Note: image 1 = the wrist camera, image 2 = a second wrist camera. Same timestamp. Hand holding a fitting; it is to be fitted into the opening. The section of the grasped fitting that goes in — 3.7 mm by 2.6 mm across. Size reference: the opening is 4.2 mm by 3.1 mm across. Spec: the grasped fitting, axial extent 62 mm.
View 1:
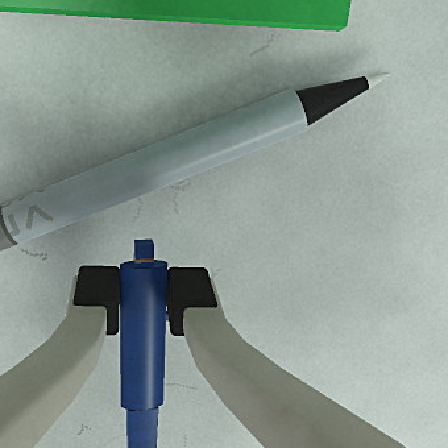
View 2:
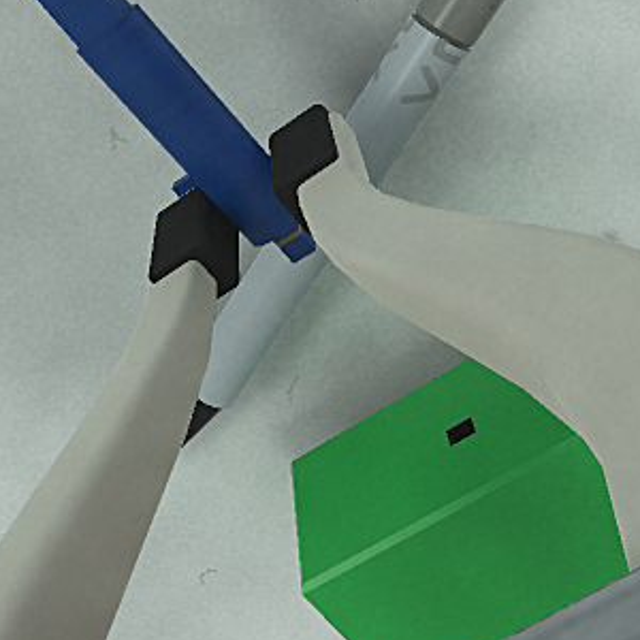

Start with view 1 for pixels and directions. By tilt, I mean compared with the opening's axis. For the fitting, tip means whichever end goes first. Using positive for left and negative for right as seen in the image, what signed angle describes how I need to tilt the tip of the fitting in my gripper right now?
-2.5°
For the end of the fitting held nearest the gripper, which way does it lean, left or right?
right
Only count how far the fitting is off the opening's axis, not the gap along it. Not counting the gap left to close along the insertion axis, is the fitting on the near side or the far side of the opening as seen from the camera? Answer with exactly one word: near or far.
near
